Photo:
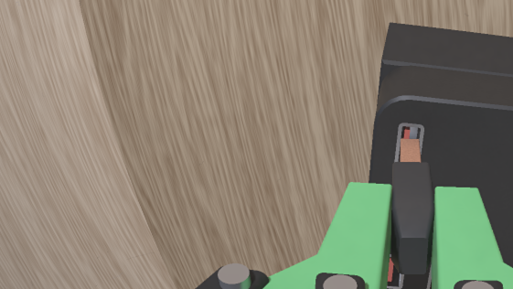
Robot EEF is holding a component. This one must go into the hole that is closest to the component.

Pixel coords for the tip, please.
(409, 160)

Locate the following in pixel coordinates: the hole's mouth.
(408, 148)

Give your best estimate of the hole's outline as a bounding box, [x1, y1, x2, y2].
[397, 125, 420, 169]

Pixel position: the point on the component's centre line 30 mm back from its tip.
(412, 242)

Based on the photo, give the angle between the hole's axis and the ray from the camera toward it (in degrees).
28°

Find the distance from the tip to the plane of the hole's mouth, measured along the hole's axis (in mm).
9.4 mm

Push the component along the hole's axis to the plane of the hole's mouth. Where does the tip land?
(409, 142)

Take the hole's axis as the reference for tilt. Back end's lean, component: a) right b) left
a

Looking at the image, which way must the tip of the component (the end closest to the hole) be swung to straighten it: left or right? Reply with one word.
right

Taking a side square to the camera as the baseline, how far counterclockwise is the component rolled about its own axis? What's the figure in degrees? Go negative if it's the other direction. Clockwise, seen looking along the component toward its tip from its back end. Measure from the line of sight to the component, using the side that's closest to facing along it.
-4

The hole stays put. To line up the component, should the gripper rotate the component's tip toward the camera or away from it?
Rotate the tip 3° away from the camera.

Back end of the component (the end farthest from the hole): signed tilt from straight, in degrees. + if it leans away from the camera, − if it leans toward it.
3°

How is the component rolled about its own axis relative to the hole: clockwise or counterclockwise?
counterclockwise

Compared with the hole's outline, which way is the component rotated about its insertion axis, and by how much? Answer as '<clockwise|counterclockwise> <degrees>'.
counterclockwise 4

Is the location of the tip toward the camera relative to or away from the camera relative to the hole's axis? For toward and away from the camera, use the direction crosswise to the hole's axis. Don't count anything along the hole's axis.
toward

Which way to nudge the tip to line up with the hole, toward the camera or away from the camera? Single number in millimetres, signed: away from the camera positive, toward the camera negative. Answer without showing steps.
1.7
